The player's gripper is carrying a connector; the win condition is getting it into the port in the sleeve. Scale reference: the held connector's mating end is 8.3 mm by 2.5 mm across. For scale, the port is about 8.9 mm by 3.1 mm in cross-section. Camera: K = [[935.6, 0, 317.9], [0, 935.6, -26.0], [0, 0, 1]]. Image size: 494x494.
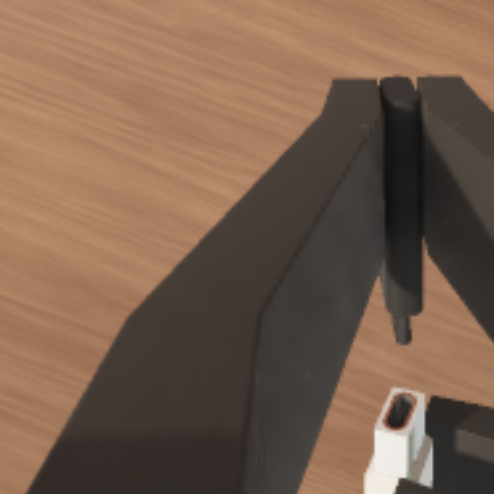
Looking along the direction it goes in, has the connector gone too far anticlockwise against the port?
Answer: Yes
